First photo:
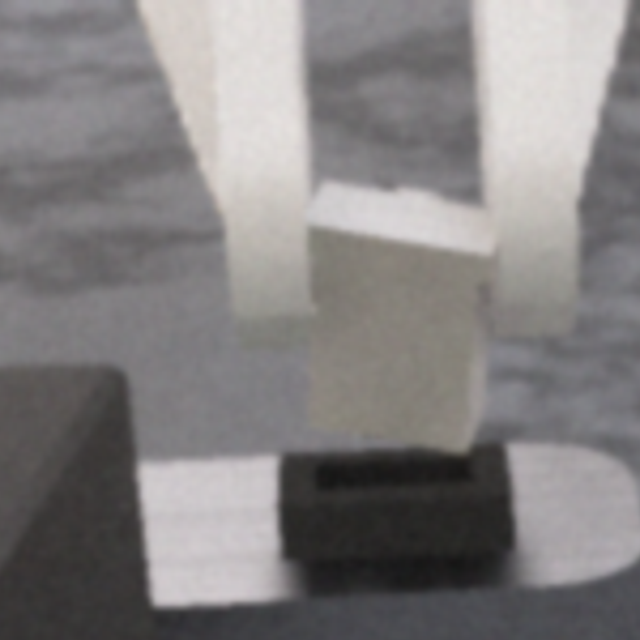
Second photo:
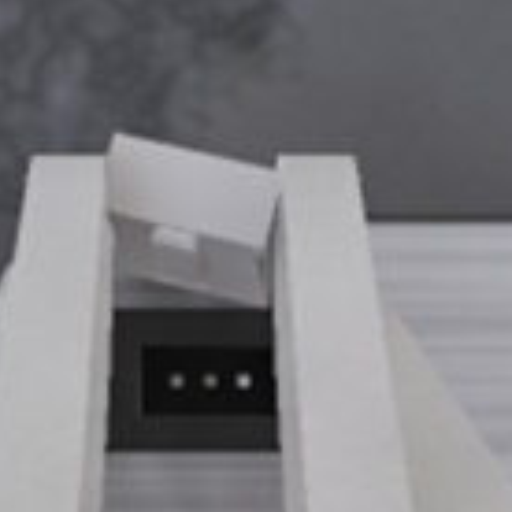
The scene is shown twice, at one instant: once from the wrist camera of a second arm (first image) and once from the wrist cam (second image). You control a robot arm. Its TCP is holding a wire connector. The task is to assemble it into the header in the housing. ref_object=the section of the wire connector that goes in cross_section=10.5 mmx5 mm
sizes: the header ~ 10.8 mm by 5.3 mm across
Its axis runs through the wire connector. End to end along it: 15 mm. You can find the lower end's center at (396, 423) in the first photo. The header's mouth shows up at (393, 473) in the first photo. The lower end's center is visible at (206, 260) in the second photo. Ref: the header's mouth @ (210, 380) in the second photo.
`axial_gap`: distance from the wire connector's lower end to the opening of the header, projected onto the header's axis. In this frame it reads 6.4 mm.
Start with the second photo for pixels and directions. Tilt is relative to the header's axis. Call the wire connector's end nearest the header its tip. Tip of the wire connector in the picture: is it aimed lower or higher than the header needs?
lower
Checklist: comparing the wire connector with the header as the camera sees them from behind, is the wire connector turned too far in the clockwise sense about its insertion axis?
Yes
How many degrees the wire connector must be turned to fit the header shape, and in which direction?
15° counterclockwise
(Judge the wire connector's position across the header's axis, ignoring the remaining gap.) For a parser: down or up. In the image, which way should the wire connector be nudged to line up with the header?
down
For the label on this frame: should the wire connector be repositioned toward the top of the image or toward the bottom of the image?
Bottom
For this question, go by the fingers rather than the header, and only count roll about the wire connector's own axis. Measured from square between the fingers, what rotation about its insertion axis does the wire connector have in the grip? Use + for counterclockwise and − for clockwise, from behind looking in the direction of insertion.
-16°
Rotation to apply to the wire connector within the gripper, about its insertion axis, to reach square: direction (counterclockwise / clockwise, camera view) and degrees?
counterclockwise, 16°
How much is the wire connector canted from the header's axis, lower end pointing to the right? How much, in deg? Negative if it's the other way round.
5
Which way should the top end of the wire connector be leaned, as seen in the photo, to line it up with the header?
Right
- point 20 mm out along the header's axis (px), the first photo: (377, 180)
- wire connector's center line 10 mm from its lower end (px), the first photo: (403, 285)
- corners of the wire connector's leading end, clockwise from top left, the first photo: (329, 389), (482, 417), (465, 457), (308, 429)
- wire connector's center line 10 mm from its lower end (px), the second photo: (194, 213)
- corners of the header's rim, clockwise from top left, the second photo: (139, 344), (281, 344), (282, 416), (139, 416)
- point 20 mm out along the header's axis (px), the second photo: (213, 370)
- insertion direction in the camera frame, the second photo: [0.00, 0.23, 0.97]
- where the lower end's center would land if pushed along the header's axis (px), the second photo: (205, 267)
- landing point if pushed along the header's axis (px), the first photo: (401, 516)
